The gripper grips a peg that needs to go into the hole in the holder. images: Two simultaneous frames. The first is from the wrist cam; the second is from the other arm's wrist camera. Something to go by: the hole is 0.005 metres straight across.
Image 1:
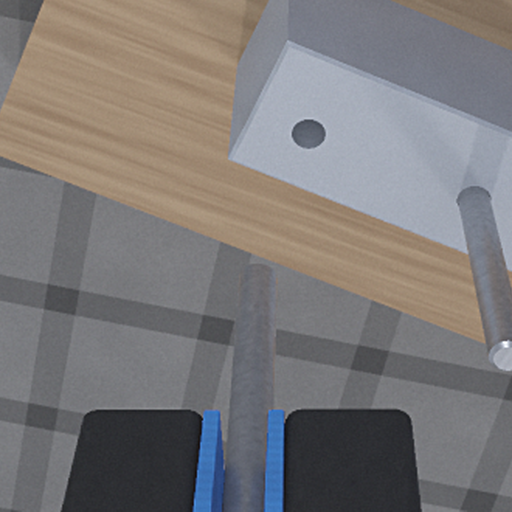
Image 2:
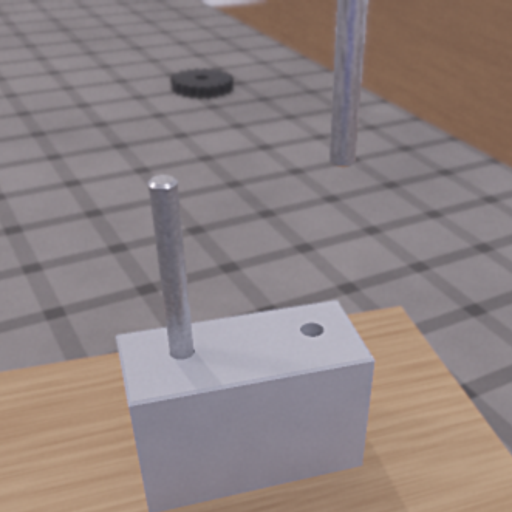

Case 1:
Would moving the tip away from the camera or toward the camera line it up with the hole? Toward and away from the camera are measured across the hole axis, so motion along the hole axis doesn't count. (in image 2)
toward
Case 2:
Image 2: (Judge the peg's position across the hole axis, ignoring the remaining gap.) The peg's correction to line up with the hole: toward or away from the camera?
Toward
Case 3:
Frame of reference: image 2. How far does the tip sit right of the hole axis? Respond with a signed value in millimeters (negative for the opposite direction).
4.0
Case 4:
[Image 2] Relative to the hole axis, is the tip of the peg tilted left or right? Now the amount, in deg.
0°
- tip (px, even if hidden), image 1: (258, 276)
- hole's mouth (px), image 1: (308, 134)
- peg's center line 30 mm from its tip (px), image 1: (249, 453)
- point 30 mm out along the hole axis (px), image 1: (309, 254)
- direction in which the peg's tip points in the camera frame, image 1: [0.08, -0.44, 0.89]
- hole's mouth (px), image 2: (312, 329)
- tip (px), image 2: (342, 163)
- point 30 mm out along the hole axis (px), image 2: (318, 194)
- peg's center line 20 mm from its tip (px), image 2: (349, 44)
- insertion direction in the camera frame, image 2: [-0.03, 0.77, 0.64]
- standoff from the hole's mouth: 33.9 mm
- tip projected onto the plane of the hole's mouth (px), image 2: (332, 316)
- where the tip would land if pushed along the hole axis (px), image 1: (265, 137)
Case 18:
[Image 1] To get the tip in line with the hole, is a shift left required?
no
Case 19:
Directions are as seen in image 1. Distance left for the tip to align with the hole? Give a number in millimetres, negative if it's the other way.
-6.3
